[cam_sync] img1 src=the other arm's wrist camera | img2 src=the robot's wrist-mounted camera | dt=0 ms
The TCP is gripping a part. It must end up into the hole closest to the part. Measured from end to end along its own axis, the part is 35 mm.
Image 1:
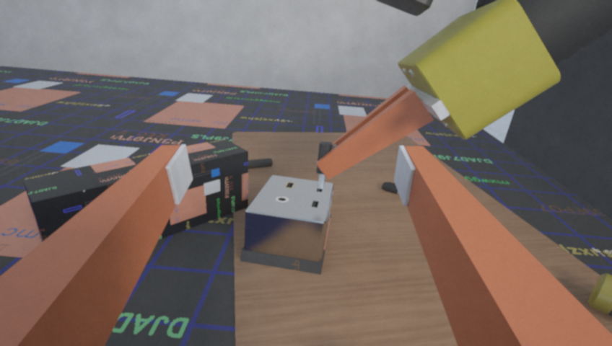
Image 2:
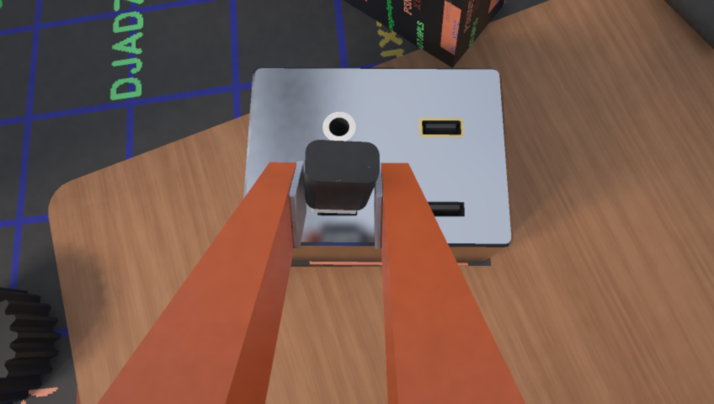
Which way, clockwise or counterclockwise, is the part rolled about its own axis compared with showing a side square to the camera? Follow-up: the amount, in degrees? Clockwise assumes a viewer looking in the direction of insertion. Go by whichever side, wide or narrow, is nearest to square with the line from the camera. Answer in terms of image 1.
Can't tell exactly from this view: somewhere between 18 deg clockwise and 13 deg counterclockwise. I'd look again from closer, or from another side.
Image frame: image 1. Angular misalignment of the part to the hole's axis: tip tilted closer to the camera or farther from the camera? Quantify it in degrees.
6 deg closer
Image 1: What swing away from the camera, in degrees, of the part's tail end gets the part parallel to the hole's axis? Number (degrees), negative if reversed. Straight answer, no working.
-6
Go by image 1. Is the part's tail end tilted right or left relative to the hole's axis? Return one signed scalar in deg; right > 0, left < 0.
0
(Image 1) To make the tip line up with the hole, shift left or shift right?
left
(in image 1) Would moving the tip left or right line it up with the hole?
left
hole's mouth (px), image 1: (315, 204)
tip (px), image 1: (321, 186)
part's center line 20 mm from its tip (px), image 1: (323, 162)
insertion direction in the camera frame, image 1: [-0.09, 0.94, 0.33]
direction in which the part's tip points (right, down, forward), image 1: [-0.10, 0.97, 0.23]
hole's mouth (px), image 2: (337, 208)
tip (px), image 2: (334, 205)
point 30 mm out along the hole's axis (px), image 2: (331, 177)
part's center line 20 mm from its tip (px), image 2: (338, 183)
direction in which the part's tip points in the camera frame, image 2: [-0.10, 0.27, 0.96]
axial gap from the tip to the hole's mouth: 15 mm
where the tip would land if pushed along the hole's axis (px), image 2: (336, 218)
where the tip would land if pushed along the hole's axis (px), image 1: (319, 204)
